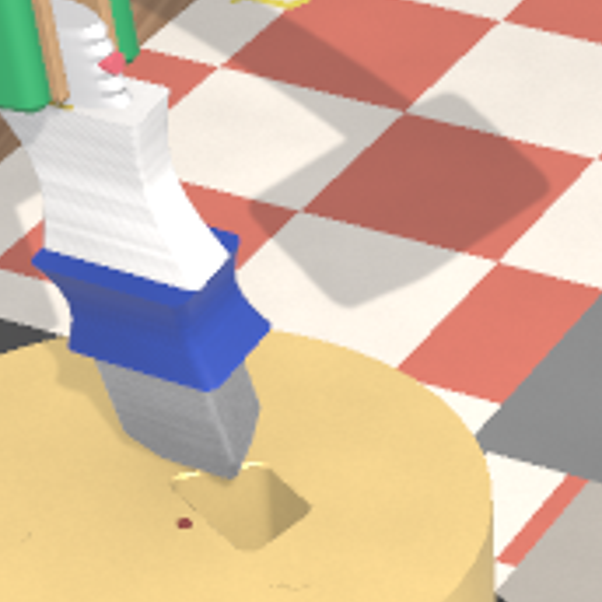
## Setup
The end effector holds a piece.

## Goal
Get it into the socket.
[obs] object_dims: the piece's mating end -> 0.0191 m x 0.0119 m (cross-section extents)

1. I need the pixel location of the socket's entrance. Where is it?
(247, 500)

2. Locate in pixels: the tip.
(212, 448)

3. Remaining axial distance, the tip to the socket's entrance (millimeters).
2.5 mm

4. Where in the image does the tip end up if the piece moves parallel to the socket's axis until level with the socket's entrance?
(213, 464)

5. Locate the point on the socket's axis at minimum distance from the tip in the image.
(246, 484)

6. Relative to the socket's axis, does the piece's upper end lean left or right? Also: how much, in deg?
Left, 12°

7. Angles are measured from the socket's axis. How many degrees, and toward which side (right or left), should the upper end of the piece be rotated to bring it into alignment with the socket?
12° to the right

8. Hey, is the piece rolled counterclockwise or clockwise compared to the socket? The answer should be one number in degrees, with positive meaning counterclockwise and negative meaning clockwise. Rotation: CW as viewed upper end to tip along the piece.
21

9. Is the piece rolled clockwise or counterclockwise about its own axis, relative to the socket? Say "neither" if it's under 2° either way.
Counterclockwise

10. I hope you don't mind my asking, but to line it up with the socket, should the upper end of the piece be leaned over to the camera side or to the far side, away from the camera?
Far side

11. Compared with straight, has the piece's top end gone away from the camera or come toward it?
Toward

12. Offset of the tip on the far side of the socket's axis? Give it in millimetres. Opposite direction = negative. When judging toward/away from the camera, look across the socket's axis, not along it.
8.9

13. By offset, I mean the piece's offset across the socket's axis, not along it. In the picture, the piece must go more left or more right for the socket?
More right

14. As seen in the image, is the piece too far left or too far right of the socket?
Too far left

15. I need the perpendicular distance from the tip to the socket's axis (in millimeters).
9.8 mm
